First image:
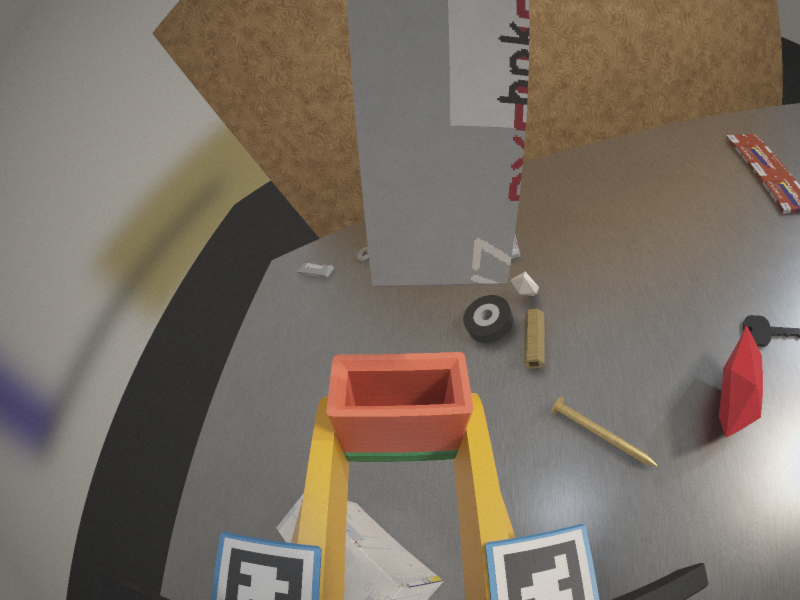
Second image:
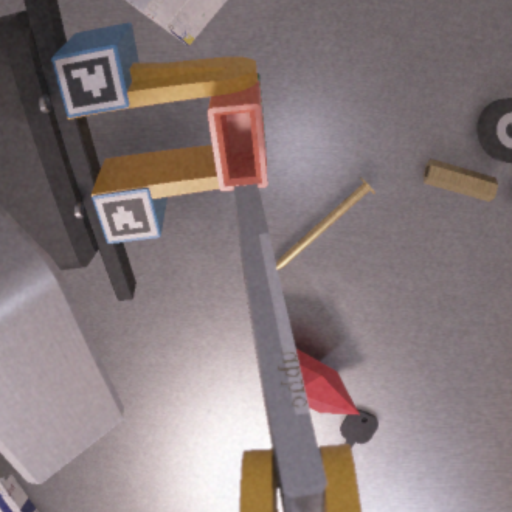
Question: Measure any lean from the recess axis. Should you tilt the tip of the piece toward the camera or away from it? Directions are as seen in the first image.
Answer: away
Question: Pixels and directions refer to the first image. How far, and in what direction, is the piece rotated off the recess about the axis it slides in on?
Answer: 2 degrees clockwise
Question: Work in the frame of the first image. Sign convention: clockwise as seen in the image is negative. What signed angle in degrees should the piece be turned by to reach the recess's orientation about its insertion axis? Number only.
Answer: 2
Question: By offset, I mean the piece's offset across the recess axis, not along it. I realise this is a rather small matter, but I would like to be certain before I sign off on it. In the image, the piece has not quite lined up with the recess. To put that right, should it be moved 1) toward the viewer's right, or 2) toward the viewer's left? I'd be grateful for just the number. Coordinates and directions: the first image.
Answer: 2
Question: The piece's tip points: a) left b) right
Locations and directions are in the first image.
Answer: b
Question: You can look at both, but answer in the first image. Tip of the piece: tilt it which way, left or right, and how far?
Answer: 2° to the left
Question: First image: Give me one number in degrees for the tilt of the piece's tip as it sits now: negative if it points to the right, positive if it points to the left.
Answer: -2°
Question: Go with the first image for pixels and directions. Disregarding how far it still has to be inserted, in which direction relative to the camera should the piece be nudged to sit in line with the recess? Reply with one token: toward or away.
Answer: toward
